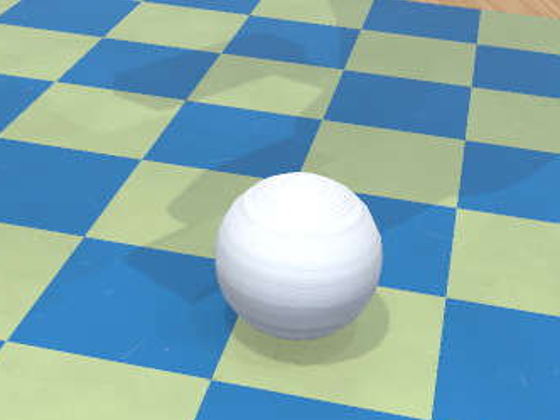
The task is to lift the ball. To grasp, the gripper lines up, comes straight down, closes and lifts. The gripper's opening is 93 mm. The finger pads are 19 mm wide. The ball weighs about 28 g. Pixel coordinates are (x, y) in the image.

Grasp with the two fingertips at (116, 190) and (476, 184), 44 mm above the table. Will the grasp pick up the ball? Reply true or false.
false
